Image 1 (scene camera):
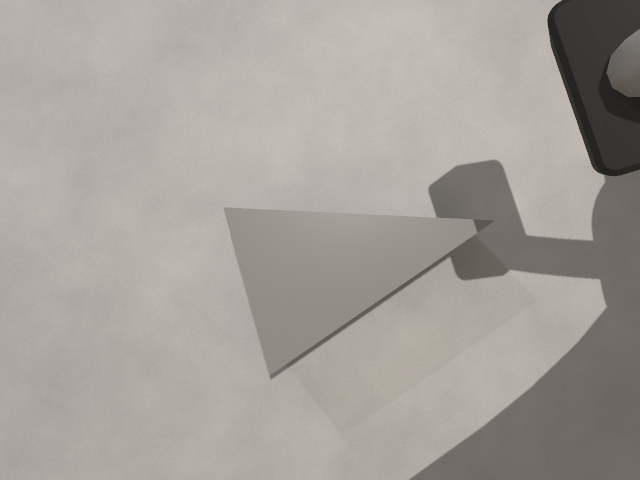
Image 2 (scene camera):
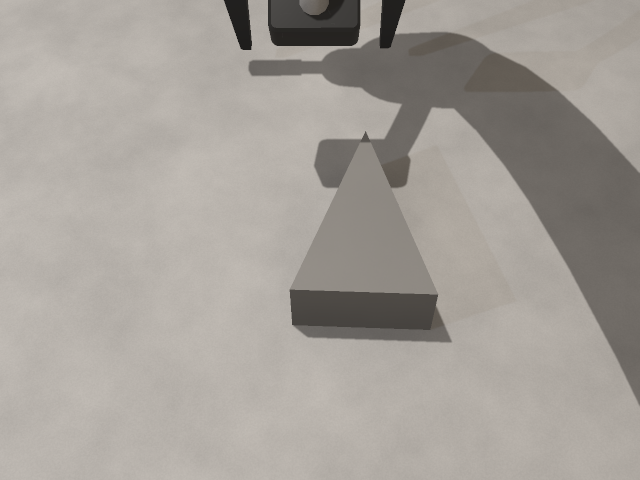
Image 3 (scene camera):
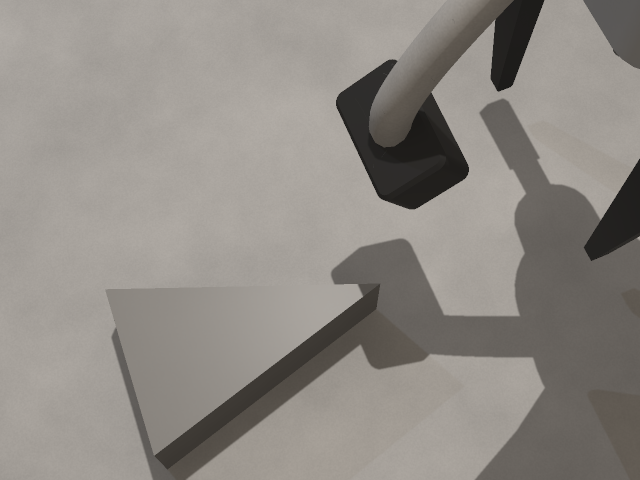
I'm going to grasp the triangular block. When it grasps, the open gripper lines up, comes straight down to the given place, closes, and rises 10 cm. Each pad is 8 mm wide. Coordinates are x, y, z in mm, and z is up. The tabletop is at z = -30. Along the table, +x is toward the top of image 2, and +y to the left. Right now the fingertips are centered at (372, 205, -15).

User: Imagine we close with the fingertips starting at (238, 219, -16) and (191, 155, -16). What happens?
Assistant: A finger hits the triangular block on the way in.
